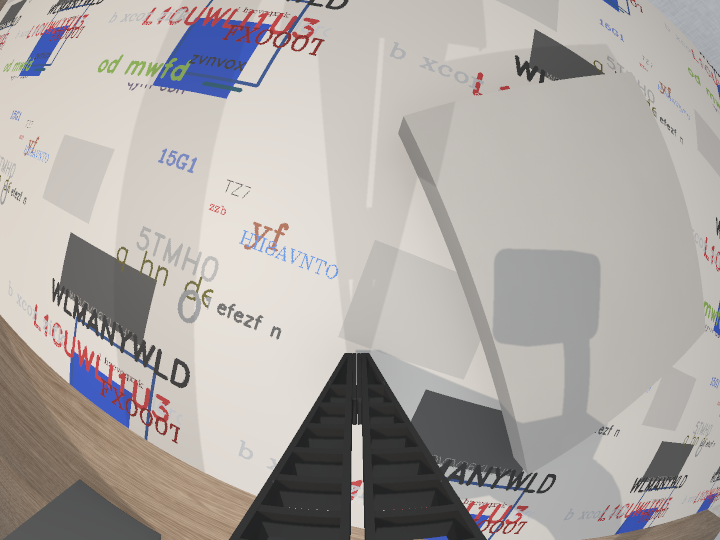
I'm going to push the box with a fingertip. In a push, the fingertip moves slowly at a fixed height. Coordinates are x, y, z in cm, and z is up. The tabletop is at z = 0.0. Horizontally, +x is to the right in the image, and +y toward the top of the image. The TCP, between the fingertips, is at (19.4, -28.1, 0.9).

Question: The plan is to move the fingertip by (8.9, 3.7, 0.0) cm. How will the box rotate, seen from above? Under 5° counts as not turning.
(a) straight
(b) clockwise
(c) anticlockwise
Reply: a

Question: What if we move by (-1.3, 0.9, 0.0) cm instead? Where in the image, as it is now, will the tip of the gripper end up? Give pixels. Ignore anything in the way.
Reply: (331, 348)

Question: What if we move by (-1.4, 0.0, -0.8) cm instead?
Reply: (330, 360)

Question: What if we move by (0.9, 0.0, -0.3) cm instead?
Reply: (374, 363)
